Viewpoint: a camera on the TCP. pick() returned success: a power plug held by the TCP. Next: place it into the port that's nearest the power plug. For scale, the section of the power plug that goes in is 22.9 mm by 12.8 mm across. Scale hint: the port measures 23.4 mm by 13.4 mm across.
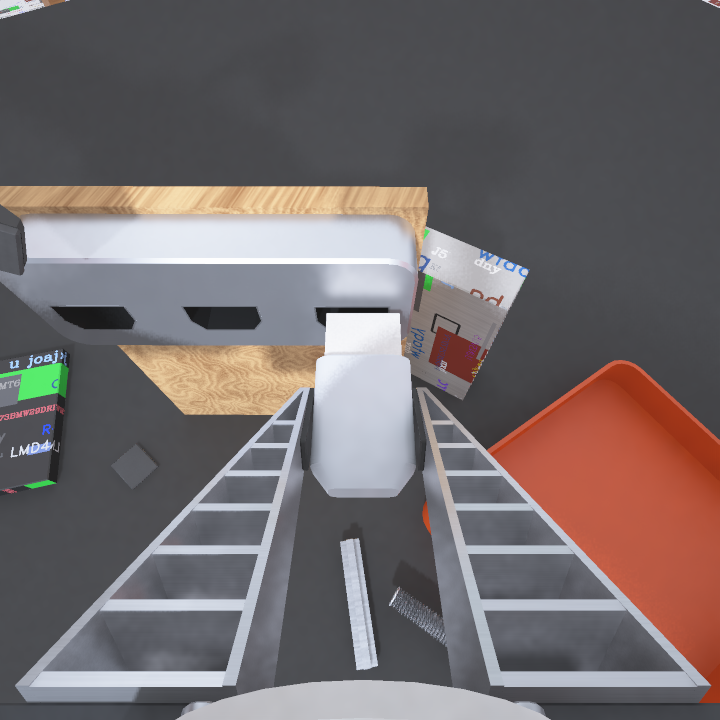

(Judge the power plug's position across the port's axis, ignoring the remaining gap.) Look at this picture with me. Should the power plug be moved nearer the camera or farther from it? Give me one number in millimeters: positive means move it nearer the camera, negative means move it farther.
-2.1 mm
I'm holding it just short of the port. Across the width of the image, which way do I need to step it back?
To the left.
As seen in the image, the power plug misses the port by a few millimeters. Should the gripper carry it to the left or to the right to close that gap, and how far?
To the left, 3.5 mm
